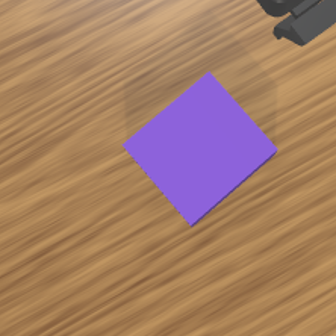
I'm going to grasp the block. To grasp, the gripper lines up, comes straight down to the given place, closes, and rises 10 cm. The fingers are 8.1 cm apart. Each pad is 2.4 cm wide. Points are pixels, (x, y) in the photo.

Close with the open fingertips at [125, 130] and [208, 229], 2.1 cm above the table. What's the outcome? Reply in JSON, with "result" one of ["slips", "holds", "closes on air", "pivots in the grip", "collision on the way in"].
{"result": "holds"}
